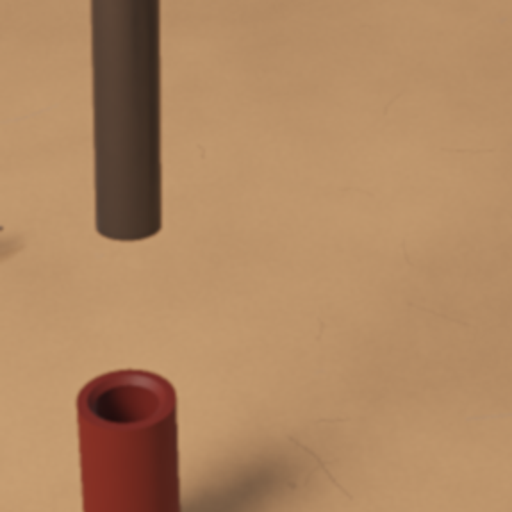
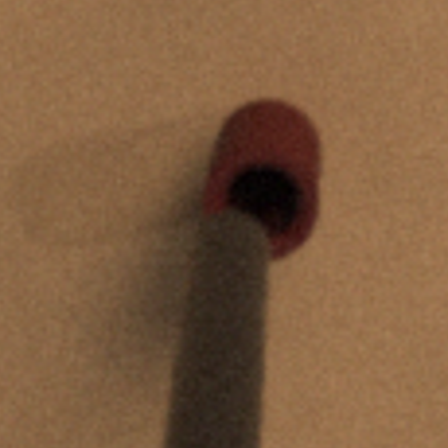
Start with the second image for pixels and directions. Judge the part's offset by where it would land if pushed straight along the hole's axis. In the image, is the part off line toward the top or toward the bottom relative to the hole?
Toward the top

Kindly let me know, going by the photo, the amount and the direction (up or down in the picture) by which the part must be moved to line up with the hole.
Down, 2.4 mm

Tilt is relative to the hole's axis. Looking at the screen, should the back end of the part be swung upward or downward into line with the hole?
upward

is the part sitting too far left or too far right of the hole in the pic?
too far left

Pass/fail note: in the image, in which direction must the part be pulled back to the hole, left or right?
Right

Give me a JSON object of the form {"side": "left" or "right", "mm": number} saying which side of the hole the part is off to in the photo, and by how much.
{"side": "left", "mm": 2.2}
